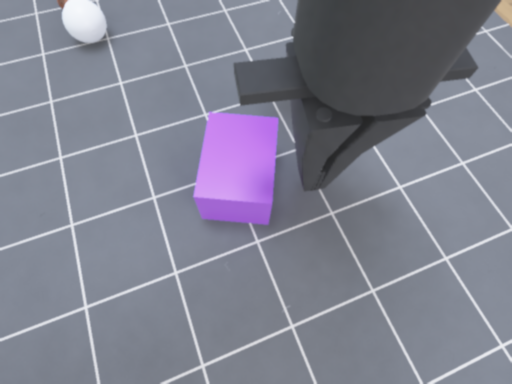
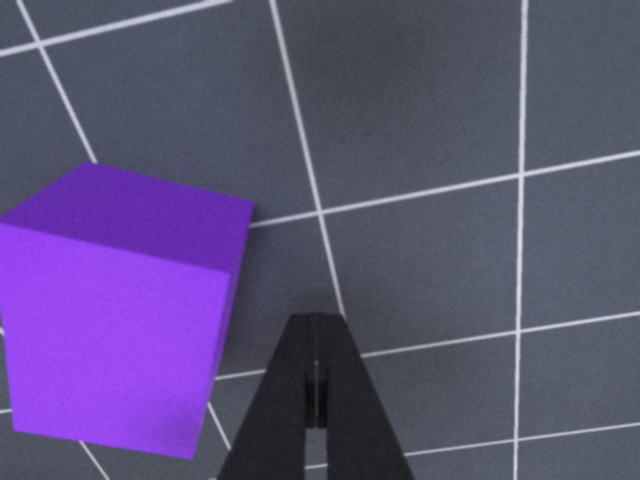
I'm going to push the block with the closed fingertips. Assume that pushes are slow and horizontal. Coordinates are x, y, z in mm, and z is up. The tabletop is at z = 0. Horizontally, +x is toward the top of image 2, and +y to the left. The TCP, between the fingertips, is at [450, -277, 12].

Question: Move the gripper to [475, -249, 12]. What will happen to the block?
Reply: It slides, and turns counterclockwise by about 30° (seen from above).

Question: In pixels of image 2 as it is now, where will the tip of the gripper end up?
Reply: [195, 250]
